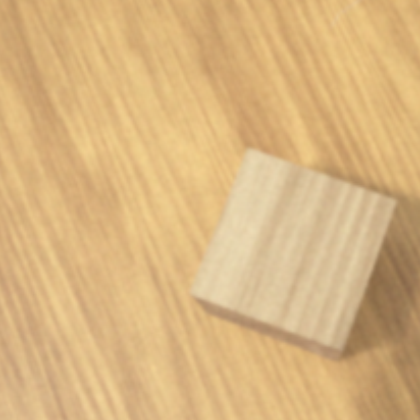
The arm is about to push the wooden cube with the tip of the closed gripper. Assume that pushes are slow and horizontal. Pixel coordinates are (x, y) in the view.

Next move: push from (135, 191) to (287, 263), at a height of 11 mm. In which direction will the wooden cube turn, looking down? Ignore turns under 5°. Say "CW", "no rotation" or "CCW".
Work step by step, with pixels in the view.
In the view, it goes mostly right.
The center of mass is at (295, 261). Projected to the push's height, it's at (295, 267).
The push's line passes through the center of mass.
Pushing right, through the center of mass, slides it with almost no turn.
Answer: no rotation
